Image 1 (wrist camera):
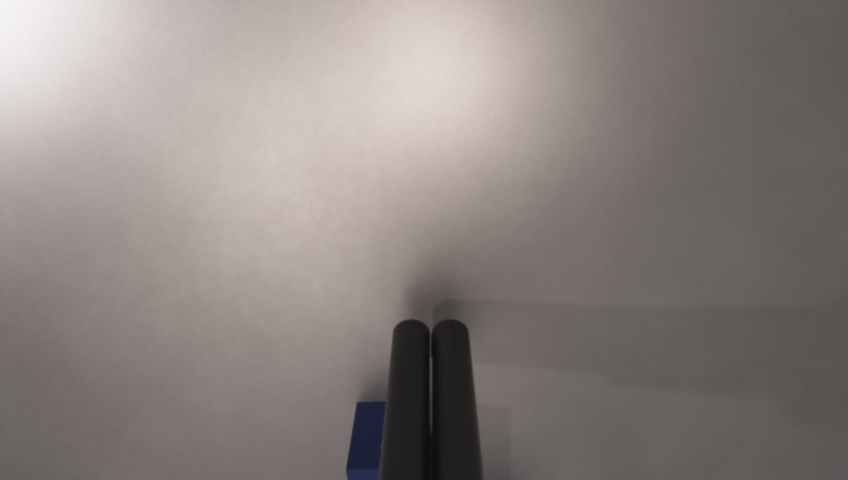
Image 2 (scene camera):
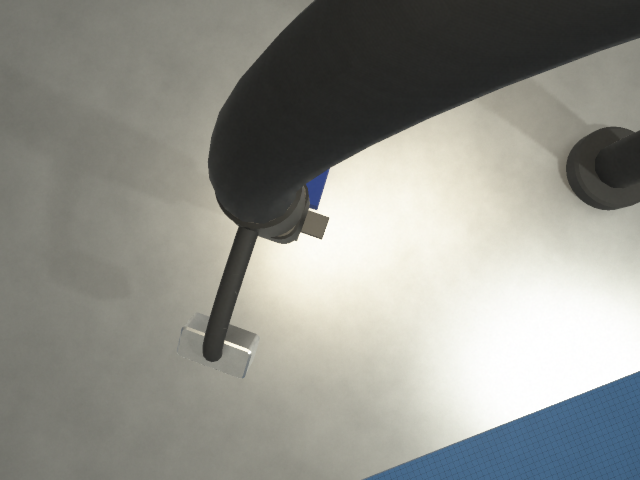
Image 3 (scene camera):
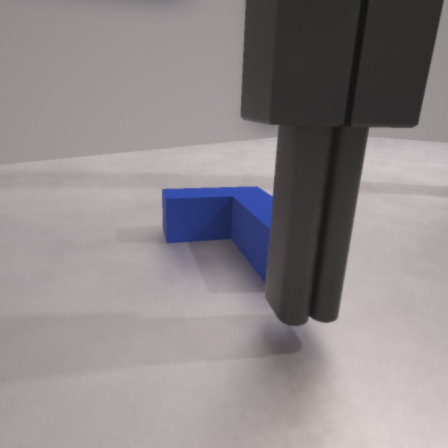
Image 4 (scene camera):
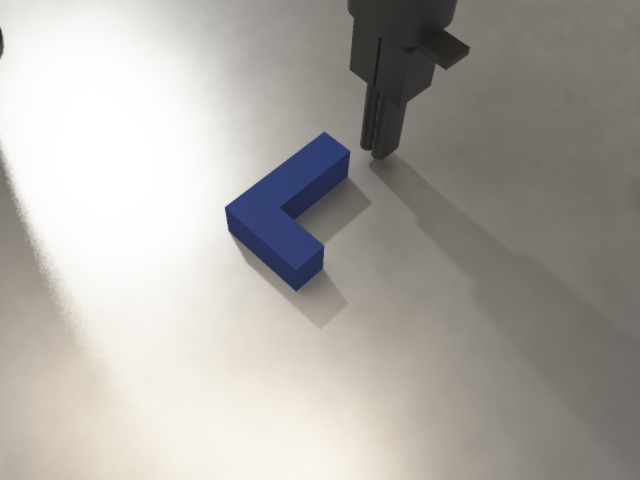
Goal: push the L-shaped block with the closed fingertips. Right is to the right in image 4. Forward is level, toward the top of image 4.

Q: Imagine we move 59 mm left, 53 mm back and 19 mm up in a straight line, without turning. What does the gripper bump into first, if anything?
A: The L-shaped block
